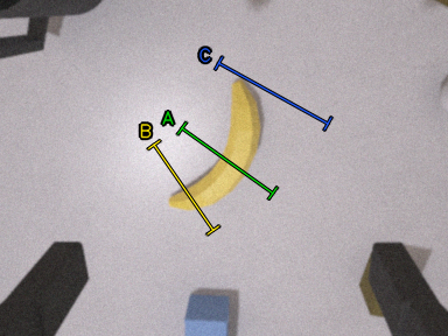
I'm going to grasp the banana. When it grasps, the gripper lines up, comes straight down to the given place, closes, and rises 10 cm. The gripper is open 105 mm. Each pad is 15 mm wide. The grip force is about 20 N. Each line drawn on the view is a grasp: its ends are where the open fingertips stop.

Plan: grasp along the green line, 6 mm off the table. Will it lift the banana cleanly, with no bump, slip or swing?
Yes.
